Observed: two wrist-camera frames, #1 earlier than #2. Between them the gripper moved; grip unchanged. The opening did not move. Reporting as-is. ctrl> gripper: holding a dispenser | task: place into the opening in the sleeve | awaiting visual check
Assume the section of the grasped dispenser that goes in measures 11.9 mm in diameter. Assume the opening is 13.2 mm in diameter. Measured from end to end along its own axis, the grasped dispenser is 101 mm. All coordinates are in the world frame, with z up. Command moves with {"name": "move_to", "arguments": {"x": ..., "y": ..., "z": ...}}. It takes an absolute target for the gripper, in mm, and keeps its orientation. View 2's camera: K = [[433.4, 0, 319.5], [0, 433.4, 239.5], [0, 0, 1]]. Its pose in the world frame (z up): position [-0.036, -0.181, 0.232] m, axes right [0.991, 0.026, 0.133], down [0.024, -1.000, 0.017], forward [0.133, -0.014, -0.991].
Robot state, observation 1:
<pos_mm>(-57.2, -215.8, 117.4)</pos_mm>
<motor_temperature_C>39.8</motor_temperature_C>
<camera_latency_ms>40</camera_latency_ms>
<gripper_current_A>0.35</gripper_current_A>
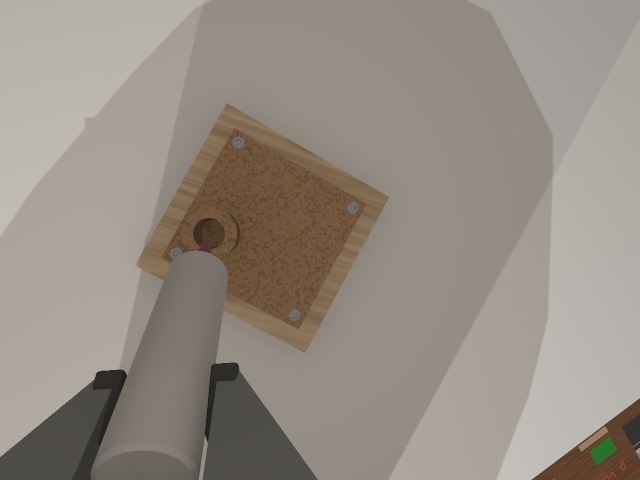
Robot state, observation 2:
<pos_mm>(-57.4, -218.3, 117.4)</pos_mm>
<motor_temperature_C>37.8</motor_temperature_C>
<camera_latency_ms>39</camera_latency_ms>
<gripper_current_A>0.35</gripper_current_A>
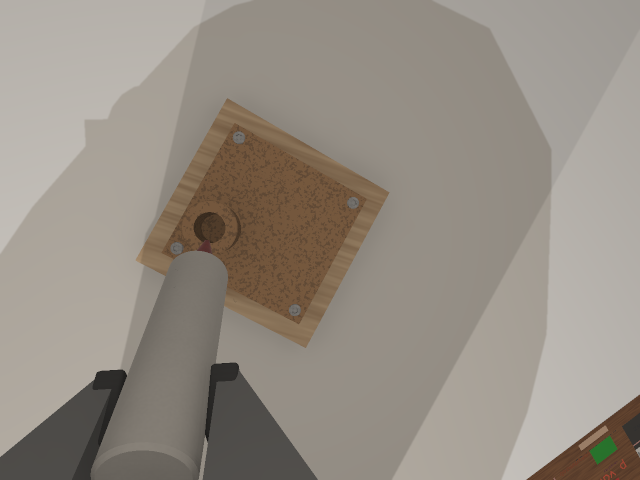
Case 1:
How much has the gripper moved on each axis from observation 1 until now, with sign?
(-0.2, -2.5, 0.0)
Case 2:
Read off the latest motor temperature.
37.8 C
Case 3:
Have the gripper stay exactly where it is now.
{"name": "move_to", "arguments": {"x": -57.4, "y": -218.3, "z": 117.4}}
